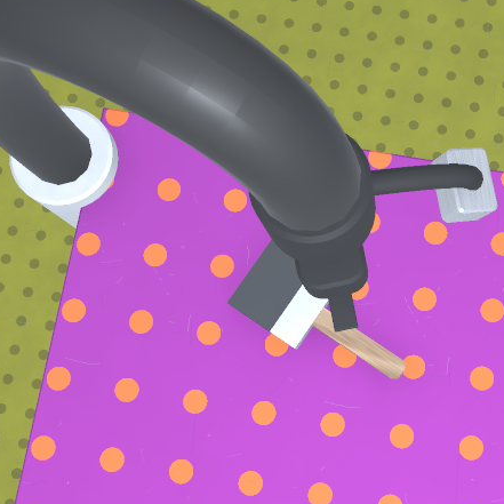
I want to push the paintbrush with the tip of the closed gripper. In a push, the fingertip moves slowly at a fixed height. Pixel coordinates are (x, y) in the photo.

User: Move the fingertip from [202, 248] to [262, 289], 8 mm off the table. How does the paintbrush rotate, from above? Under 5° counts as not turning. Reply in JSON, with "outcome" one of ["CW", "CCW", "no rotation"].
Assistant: {"outcome": "no rotation"}
